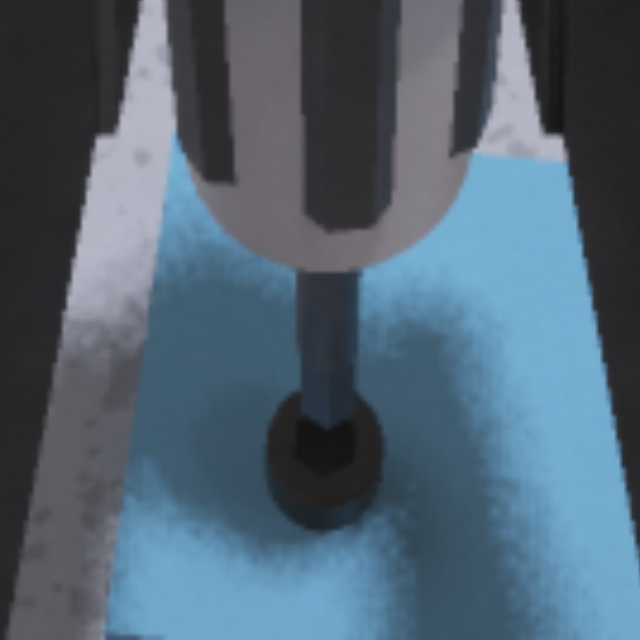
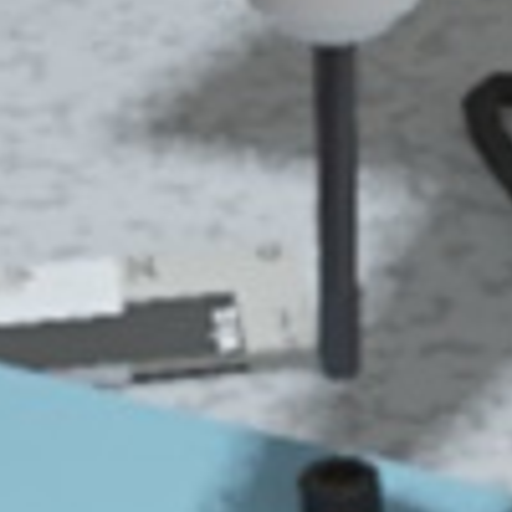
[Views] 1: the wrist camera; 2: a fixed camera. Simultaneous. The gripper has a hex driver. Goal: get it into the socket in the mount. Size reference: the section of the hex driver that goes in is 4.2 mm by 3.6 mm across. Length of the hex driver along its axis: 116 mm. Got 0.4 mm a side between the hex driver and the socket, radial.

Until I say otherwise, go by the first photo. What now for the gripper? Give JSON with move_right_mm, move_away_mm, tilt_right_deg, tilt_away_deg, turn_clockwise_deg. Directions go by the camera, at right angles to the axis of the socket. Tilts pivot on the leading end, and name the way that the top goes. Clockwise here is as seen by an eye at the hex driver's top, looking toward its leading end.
{"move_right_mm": 0.0, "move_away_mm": 1.0, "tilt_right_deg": 2, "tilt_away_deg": 1, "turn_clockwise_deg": 5}
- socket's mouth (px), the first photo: (325, 441)
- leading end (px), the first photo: (328, 398)
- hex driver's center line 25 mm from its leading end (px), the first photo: (328, 242)
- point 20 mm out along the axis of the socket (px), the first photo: (333, 327)
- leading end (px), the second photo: (340, 375)
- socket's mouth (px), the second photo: (339, 473)
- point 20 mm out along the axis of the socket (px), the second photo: (330, 295)
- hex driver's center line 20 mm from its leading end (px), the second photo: (336, 191)
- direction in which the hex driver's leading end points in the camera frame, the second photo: [0.00, 0.91, 0.42]
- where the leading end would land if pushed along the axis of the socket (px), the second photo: (344, 469)
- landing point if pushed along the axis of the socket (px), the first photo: (324, 457)
